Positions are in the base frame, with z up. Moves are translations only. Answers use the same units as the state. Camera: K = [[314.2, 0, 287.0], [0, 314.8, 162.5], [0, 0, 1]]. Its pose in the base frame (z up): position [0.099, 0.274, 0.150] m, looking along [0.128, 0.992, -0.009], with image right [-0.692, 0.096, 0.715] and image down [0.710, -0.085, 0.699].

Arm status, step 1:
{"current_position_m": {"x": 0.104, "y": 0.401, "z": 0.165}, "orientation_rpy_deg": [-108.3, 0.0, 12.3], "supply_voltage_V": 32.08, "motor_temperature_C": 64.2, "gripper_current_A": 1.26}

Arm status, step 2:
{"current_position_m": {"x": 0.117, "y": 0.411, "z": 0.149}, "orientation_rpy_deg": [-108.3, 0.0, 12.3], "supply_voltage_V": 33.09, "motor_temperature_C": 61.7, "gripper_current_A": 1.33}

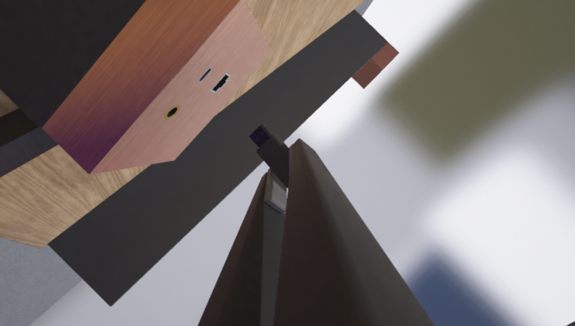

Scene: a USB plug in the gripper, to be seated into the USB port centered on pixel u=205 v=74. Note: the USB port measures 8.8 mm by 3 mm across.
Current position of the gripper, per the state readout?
{"x": 0.117, "y": 0.411, "z": 0.149}

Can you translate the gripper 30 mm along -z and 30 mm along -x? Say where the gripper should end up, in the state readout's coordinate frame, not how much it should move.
{"x": 0.087, "y": 0.411, "z": 0.119}

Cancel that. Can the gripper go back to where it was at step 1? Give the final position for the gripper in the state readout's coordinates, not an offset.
{"x": 0.104, "y": 0.401, "z": 0.165}
